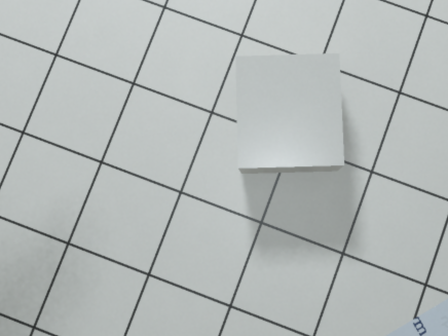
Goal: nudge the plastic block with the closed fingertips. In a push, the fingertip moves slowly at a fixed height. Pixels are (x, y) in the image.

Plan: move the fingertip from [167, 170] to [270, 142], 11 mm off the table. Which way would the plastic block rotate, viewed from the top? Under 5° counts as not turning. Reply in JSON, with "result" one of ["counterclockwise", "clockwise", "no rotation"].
{"result": "counterclockwise"}
